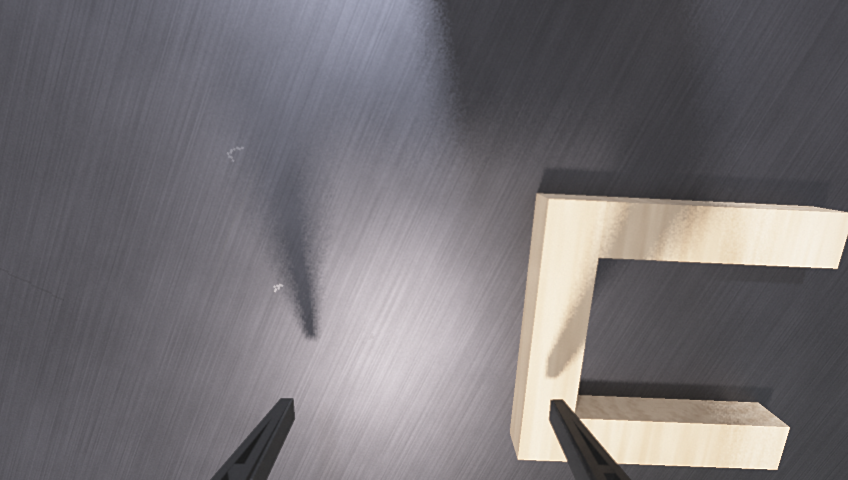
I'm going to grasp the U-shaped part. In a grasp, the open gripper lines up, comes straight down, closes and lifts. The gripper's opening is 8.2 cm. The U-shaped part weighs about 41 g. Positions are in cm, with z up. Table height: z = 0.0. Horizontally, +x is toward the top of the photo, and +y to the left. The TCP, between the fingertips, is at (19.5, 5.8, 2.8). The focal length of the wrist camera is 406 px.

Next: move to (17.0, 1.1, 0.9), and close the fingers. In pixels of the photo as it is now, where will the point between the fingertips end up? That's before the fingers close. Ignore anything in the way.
(545, 435)

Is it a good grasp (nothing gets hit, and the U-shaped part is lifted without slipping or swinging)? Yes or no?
No

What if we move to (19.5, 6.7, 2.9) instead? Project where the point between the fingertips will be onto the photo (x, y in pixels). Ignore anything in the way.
(394, 412)

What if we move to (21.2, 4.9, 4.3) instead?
(456, 390)
